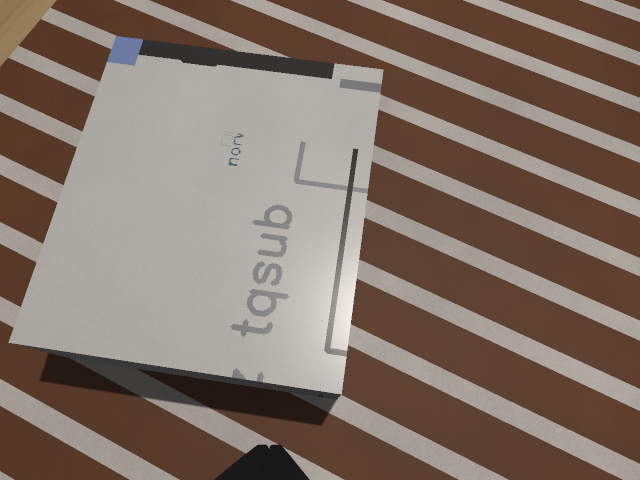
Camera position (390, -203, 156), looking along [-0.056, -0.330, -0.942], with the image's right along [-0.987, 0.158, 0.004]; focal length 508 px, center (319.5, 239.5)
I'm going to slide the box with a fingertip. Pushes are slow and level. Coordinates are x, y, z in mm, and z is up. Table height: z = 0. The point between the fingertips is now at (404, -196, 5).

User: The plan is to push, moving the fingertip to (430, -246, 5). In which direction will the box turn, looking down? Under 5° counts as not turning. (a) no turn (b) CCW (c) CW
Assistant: c
